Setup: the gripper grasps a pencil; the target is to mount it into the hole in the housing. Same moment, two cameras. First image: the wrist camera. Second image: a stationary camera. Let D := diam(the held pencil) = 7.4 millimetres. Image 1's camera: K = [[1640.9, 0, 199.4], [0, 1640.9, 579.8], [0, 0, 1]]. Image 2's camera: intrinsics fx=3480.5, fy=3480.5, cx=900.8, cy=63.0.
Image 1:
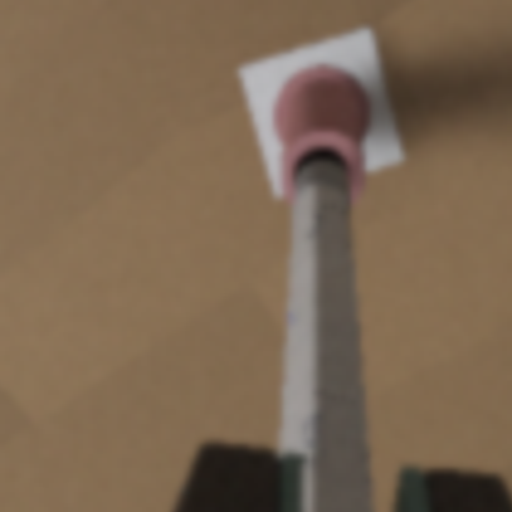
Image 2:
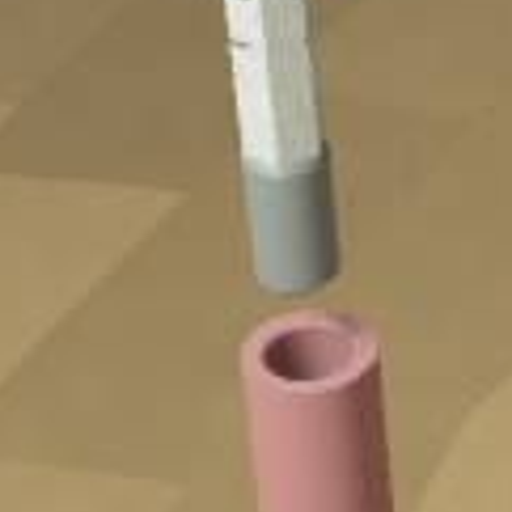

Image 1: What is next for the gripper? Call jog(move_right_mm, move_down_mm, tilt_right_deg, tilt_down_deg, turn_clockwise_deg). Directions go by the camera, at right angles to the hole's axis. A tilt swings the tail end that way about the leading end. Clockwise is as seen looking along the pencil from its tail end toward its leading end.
jog(0.1, 0.2, 0, 0, 0)
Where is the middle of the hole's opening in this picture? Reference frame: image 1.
(322, 175)
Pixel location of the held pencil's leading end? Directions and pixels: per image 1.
(322, 186)
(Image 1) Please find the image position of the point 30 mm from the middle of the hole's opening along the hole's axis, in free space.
(323, 227)
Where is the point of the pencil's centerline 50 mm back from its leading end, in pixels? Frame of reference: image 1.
(323, 289)
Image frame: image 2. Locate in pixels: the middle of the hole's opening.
(309, 350)
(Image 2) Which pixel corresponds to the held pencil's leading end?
(299, 276)
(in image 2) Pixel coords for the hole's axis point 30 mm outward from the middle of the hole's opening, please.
(278, 68)
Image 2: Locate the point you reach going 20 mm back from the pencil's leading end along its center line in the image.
(278, 85)
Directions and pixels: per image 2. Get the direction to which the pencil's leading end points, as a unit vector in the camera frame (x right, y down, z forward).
[-0.01, 0.84, 0.55]
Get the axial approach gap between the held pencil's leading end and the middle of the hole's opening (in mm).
8.2 mm
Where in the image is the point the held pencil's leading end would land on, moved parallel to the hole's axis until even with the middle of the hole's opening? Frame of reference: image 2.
(307, 350)
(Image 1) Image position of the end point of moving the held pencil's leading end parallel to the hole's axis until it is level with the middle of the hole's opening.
(322, 173)
